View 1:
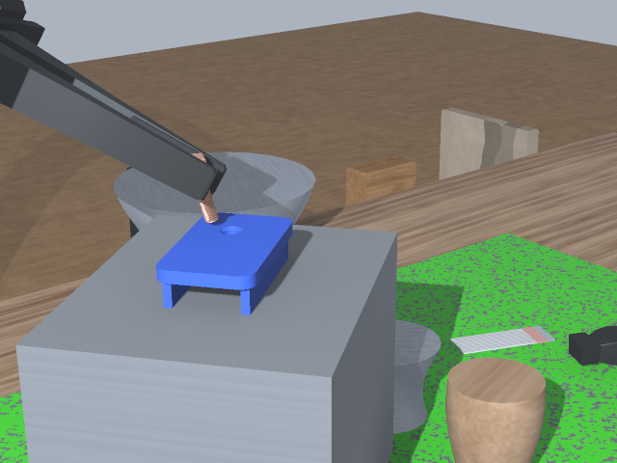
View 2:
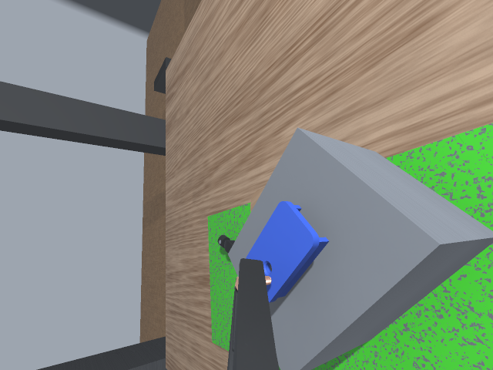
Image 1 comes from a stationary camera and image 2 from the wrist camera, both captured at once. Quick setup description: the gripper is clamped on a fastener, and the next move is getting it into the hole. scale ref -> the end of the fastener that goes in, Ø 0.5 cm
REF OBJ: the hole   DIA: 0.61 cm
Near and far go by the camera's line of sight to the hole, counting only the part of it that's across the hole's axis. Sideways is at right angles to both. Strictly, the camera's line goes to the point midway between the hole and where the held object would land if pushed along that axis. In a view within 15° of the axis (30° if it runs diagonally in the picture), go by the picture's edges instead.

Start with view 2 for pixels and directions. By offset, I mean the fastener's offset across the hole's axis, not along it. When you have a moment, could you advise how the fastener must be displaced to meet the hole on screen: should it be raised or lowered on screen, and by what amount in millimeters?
Raised, 7 mm
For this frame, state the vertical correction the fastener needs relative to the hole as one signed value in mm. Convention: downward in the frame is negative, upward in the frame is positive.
+7 mm
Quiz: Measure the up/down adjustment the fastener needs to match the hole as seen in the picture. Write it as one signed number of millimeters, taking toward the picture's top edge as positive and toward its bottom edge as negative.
+7 mm
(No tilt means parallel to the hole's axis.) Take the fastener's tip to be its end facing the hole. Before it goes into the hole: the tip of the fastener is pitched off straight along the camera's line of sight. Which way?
Away from the lens
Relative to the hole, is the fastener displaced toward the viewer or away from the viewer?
Toward the viewer
